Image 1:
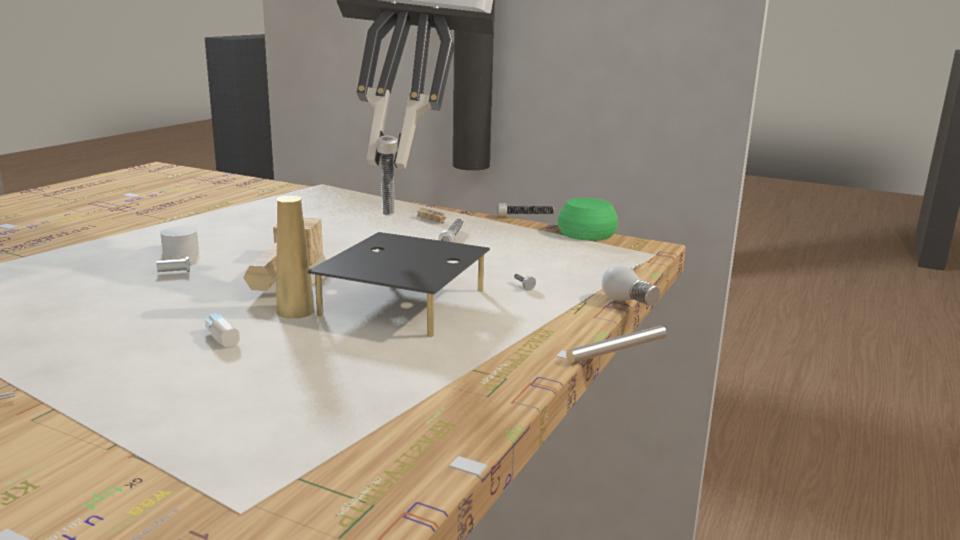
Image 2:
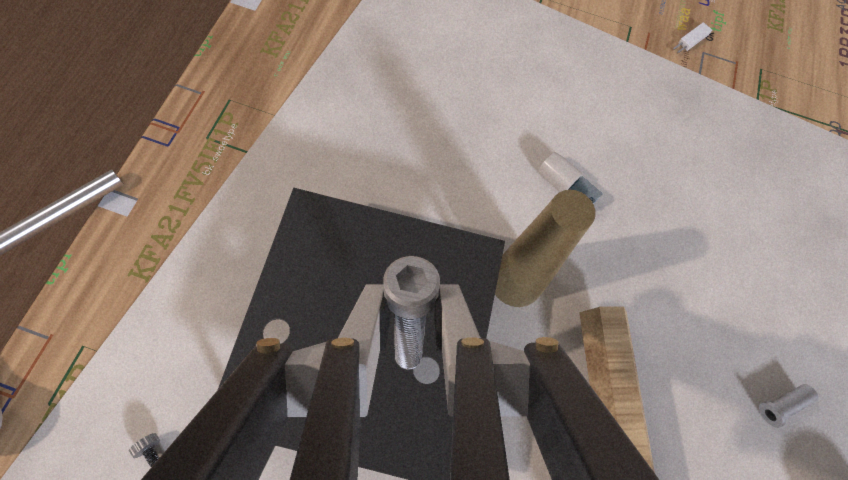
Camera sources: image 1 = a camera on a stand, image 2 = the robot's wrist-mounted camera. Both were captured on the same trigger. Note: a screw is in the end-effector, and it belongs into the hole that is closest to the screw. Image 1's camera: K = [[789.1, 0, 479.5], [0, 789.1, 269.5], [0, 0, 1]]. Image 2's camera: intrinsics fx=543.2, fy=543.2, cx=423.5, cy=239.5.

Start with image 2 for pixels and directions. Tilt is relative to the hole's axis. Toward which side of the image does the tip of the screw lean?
Right
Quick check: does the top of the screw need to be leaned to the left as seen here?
No.
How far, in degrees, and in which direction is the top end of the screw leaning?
3° to the left
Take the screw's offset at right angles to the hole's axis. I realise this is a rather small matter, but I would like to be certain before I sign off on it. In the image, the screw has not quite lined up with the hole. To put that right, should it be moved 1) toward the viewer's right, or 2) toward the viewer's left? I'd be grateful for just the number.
1
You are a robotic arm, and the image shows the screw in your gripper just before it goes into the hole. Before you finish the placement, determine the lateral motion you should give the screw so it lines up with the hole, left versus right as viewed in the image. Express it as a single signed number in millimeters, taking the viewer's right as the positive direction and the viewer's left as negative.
+9.4 mm
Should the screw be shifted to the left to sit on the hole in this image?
No
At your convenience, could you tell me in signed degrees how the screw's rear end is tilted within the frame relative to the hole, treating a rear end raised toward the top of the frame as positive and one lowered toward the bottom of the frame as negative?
+10°
